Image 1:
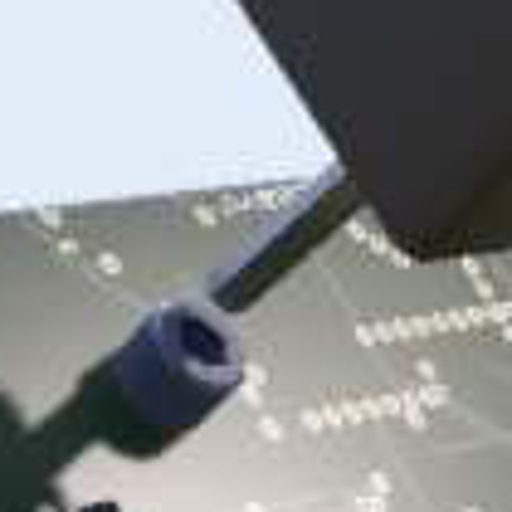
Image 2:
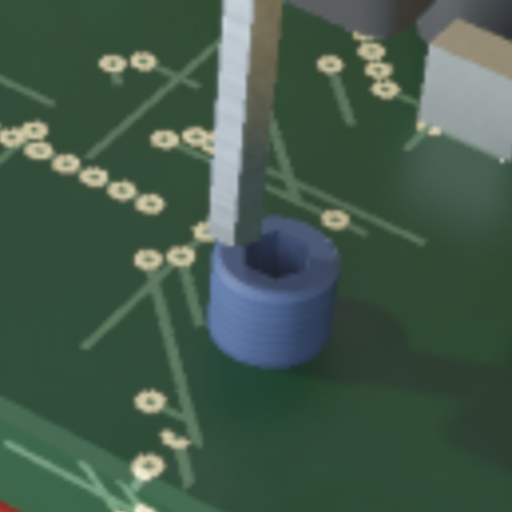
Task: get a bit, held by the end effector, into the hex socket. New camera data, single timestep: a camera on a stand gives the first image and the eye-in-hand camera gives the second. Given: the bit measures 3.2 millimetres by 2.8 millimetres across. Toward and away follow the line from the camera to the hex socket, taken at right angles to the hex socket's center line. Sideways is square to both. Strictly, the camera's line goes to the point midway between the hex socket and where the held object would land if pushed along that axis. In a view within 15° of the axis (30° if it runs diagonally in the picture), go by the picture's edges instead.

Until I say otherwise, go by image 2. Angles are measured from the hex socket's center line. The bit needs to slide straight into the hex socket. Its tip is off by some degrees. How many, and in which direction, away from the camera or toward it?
3 degrees, toward the camera.

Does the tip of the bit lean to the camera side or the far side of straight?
It leans to the camera side, by 3°.

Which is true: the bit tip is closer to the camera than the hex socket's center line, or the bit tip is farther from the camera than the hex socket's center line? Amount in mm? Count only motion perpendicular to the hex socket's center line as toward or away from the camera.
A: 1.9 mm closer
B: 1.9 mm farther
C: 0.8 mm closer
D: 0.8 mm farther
C
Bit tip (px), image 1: [224, 296]
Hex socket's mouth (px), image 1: [203, 342]
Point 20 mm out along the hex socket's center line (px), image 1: [397, 147]
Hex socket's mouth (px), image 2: [276, 254]
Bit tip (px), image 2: [234, 231]
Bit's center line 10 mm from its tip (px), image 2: [248, 61]
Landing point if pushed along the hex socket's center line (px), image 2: [232, 260]
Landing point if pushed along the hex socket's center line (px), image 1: [206, 314]
